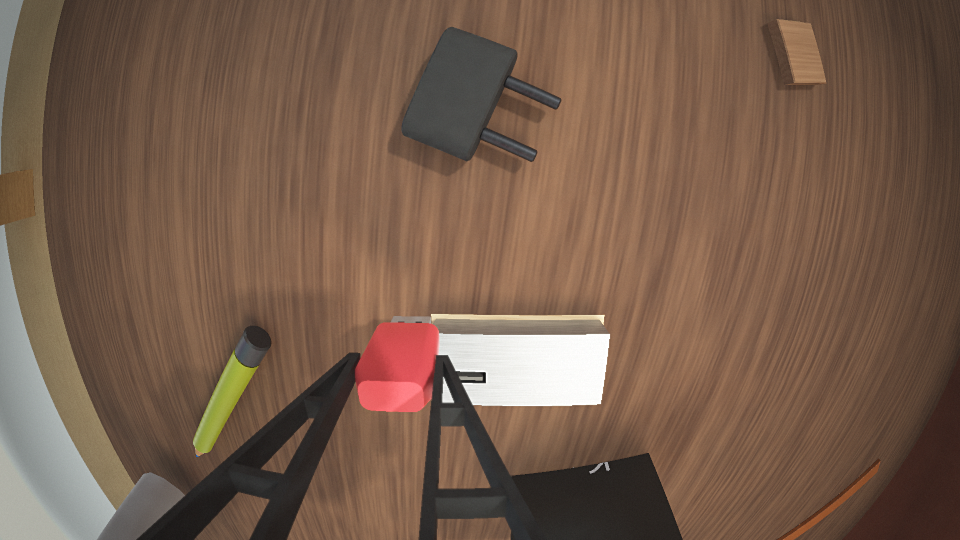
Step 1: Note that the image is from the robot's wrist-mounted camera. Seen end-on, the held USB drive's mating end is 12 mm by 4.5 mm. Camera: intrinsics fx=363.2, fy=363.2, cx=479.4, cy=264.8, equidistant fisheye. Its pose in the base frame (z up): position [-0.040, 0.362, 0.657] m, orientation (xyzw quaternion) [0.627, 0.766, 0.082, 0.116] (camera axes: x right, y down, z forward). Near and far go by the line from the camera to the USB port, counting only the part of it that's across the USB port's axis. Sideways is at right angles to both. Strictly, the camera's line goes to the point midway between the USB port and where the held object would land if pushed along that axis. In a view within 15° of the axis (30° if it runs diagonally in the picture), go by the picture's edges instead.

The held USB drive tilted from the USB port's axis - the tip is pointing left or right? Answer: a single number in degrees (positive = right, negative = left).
-8
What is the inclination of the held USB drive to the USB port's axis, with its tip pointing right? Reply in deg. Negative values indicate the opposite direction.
-8
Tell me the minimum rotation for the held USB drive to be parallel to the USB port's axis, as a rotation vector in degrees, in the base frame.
[8, 0, 1]
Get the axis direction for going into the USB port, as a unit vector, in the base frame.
[0.08, 0.02, -1.00]
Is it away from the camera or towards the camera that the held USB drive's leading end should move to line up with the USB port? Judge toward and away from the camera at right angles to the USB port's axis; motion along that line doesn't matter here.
away
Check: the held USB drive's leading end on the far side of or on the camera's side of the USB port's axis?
camera's side
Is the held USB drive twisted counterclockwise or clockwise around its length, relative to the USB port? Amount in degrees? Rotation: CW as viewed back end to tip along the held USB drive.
clockwise, 2 degrees
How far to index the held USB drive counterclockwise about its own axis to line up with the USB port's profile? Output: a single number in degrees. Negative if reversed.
2
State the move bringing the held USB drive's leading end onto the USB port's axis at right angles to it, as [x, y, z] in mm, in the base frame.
[20.2, 20.9, 2.0]
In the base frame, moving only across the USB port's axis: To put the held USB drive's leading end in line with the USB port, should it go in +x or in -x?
+x
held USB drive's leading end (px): [412, 322]
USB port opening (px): [468, 377]
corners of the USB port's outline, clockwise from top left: [451, 370], [486, 371], [486, 383], [452, 382]
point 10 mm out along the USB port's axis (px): [465, 391]
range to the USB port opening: 13.1 cm
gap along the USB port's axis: 10.2 mm
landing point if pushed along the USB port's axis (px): [419, 312]
